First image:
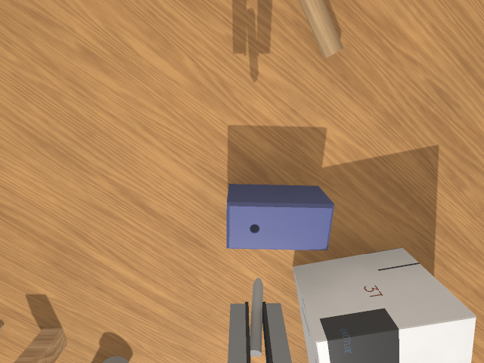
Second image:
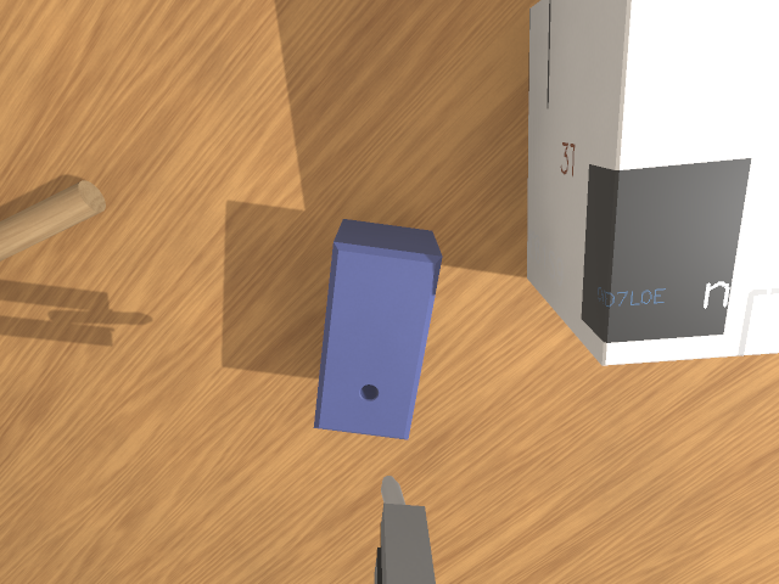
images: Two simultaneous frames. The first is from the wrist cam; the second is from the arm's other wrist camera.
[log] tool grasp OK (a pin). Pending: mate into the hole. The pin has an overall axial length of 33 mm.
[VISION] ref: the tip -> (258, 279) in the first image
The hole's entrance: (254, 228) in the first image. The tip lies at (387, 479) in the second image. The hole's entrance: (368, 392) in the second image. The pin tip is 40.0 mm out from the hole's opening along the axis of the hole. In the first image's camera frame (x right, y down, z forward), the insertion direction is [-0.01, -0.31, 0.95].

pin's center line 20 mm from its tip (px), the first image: (256, 319)
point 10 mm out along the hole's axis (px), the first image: (255, 236)
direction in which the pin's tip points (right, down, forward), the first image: [0.09, -0.52, 0.85]
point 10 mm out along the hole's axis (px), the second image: (367, 410)
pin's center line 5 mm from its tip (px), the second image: (392, 495)
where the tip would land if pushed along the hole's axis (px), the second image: (387, 395)
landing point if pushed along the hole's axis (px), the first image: (254, 237)
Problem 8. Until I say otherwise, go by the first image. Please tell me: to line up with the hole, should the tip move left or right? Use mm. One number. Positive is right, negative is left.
+1
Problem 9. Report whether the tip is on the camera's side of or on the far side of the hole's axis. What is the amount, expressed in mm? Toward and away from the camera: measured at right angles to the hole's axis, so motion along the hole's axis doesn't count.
6 mm to the far side
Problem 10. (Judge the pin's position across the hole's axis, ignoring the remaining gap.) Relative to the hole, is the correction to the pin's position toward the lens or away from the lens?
Toward the lens
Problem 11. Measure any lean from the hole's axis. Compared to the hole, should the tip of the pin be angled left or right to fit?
Left.
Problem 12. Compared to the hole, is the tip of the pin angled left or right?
Right.
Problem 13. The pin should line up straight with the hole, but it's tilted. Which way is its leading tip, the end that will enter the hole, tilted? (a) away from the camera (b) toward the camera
b
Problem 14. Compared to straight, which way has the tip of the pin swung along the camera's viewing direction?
Toward the camera
